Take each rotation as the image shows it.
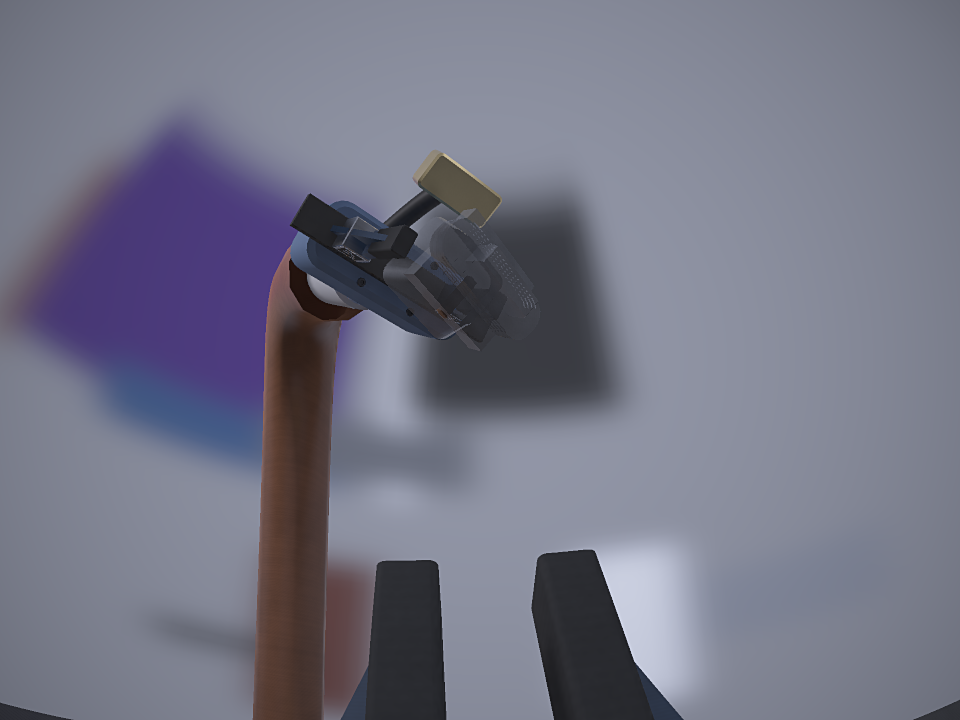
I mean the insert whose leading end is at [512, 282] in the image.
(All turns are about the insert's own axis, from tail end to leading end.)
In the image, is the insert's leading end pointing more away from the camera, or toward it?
toward

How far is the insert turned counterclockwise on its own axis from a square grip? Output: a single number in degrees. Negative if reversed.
-15
